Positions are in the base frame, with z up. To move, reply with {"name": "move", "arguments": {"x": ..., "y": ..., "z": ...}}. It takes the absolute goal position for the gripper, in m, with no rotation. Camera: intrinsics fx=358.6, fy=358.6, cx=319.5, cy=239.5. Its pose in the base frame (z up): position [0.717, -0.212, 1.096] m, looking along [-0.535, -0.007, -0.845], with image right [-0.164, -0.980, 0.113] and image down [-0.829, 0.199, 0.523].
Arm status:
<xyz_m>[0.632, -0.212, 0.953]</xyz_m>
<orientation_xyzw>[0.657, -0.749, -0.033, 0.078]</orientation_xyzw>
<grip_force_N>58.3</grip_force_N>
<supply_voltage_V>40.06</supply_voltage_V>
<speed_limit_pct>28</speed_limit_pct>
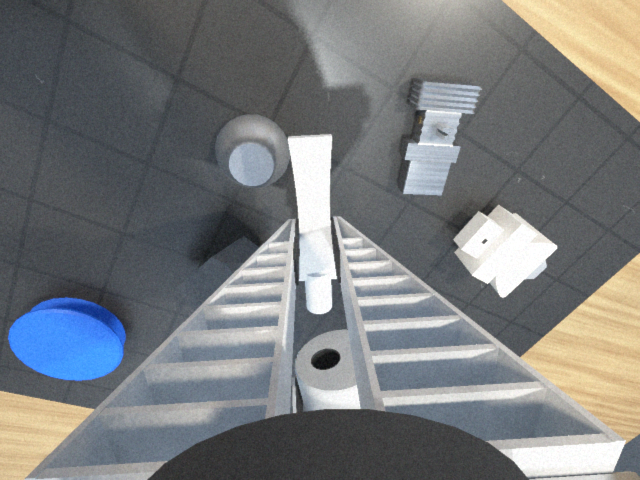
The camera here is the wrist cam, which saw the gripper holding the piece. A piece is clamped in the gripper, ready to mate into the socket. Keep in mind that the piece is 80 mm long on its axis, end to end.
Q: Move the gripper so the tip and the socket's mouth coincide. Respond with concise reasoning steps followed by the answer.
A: Now at [0.632, -0.212, 0.953]
Move by [-0.029, 0.002, 0.007]
x: 0.632 - 0.029 = 0.603
y: -0.212 + 0.002 = -0.210
z: 0.953 + 0.007 = 0.960
Final answer: {"name": "move", "arguments": {"x": 0.603, "y": -0.210, "z": 0.960}}
